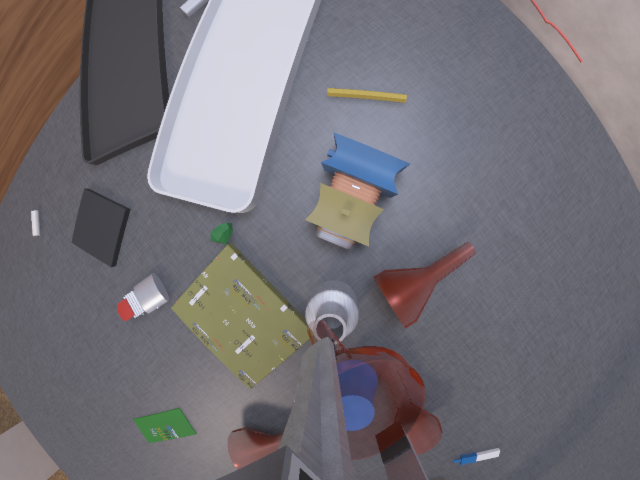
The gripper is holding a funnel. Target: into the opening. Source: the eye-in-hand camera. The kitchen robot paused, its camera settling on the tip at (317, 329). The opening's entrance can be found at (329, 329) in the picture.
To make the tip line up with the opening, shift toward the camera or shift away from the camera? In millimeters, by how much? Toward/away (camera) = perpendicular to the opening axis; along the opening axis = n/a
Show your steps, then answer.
Tip at (317, 329), opening at (329, 329)
Gap along the axis ≈ 24.8 mm
Pushed straight in, it lands at (320, 316)
Its miss has a component of 11.6 px toward the camera
Scale that way ≈ 1.5 px/mm
Offset = 11.6 / 1.5 = 7.7 mm
Answer: away, 7.7 mm

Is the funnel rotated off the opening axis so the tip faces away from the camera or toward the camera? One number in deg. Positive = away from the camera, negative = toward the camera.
-2

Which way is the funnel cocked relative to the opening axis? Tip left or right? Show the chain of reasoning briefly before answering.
Tip at (317, 329)
50 mm back along its center line: (344, 377)
If it were straight, that would be at (307, 369)
The difference has a component of 38.8 px right
At about 2.44 px/mm, that's 38.8 / 2.44 = 15.9 mm
Its back end leans asin(15.9 / 50) = 19° that way, so its tip points left
Answer: left
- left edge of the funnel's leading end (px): (307, 328)
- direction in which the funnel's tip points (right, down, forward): [-0.23, -0.16, 0.96]
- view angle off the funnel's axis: 28 degrees
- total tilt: 19 degrees
